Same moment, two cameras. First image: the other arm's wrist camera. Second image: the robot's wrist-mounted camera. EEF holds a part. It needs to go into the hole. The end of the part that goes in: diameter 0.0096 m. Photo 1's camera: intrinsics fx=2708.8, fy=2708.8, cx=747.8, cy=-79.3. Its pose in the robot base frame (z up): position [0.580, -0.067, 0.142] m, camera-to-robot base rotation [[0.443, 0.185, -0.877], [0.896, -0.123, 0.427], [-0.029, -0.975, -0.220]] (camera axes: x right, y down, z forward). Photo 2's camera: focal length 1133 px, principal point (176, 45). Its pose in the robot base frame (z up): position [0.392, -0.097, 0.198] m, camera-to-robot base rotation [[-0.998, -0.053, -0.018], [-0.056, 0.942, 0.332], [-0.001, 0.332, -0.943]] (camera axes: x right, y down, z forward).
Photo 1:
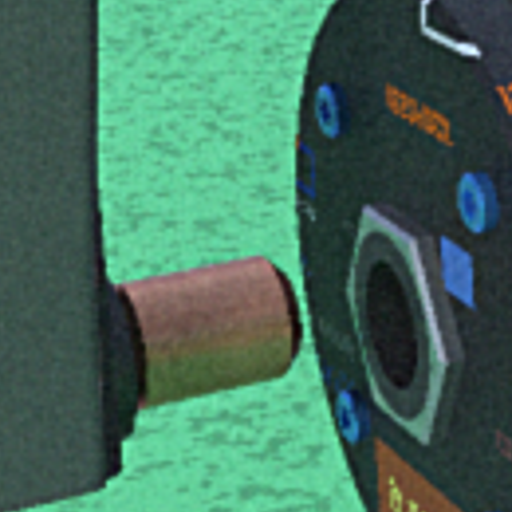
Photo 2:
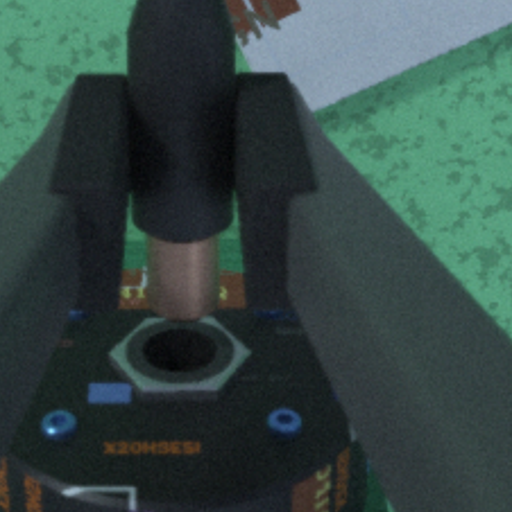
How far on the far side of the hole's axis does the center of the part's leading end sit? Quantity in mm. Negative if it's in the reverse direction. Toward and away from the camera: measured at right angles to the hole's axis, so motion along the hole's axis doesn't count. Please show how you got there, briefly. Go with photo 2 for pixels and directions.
Photo 2: tip at (183, 308), hole at (180, 350)
Photo 1: tip at (286, 312), hole at (391, 325)
Let g be the gap along the axis, d the offset away from photo 2's camera, and s the offset to the right in photo 2
s ≈ 0.5 mm
In photo 2 it looks 5.3 mm out along the axis: 0.82 g + 0.57 d = 5.3
In photo 1 it looks -2.7 mm across the axis (down is positive): 0.93 d - 0.38 s = -2.7
Solving: g = 8.3 mm, d = -2.7 mm
=> -2.7
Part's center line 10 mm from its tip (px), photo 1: (160, 340)
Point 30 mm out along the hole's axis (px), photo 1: (11, 410)
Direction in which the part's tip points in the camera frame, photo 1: [0.87, -0.13, 0.48]
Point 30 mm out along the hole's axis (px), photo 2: (178, 152)
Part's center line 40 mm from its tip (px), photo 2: (181, 24)
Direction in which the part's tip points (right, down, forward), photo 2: [0.01, 0.94, 0.33]
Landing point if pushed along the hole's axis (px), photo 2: (183, 361)
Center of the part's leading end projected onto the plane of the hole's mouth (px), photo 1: (386, 291)
